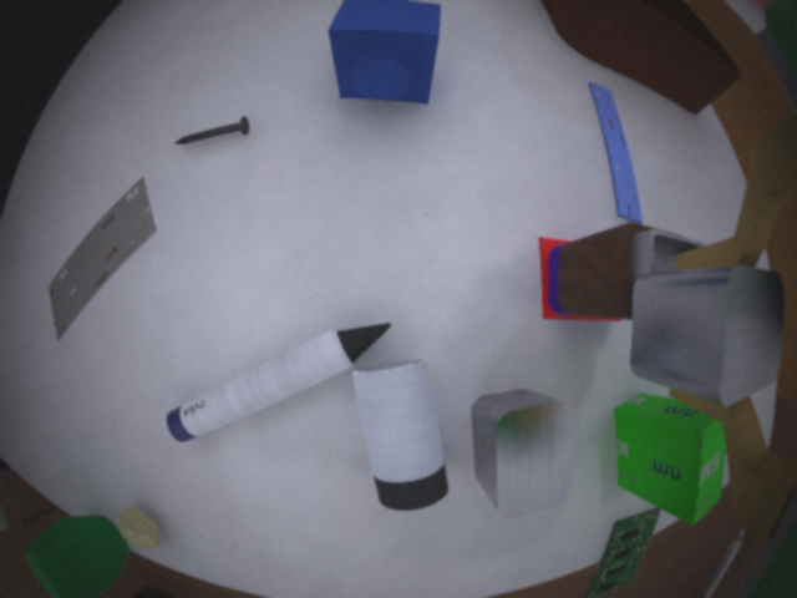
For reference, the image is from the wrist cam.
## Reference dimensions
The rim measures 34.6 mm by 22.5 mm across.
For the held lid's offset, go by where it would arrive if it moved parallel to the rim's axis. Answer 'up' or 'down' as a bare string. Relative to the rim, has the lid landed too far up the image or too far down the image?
down
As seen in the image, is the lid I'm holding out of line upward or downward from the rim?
downward
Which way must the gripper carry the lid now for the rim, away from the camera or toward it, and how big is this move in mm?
Away from the camera, 6.1 mm.
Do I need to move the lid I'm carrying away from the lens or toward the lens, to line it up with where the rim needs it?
I need to move it away from the lens.
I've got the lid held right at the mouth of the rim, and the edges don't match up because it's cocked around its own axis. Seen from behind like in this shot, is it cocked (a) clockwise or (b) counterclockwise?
b
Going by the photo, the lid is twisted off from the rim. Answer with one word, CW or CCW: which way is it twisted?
CCW
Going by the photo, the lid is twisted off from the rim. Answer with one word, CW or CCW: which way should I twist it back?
CW
